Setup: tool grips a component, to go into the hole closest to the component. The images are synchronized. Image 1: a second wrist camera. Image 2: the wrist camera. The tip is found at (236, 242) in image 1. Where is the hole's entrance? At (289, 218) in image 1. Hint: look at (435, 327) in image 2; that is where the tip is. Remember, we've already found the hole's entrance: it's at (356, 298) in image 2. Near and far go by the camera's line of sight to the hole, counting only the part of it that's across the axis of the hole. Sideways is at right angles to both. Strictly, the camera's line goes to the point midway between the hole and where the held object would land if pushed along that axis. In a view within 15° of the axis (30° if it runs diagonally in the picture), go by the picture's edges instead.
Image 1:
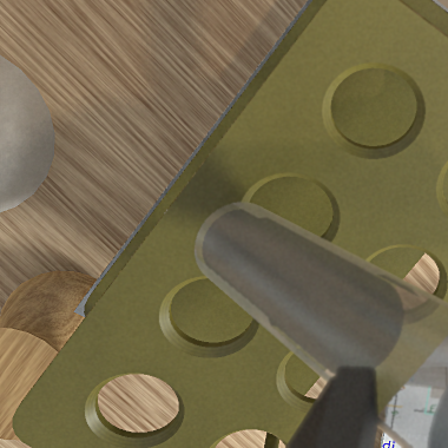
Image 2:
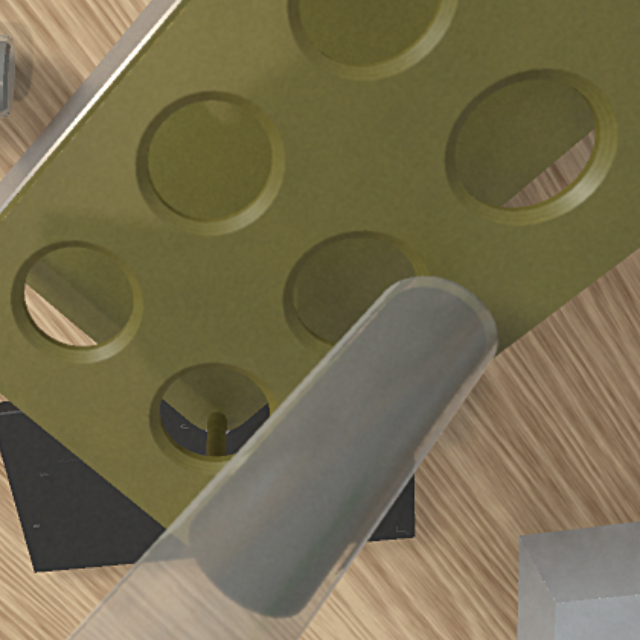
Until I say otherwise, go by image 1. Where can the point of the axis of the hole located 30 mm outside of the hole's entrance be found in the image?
(275, 281)
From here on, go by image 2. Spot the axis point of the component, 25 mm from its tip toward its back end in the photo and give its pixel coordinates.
(374, 404)
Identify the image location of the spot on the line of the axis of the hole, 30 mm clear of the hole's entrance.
(380, 372)
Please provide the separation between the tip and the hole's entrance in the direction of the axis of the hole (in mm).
11
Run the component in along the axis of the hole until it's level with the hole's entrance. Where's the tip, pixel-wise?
(423, 302)
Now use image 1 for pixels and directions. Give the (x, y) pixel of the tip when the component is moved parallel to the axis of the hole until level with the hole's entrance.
(243, 221)
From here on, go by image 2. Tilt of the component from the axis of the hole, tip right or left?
right
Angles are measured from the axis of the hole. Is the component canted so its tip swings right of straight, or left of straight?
Right
